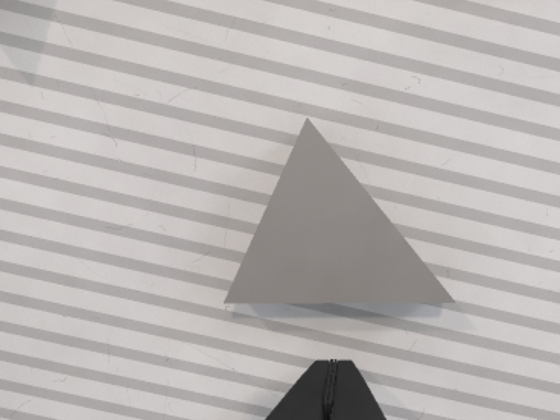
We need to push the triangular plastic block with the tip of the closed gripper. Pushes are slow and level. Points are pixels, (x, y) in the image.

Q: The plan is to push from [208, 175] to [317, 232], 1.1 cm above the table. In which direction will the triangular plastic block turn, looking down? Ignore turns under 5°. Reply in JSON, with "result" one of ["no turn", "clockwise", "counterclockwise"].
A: {"result": "no turn"}
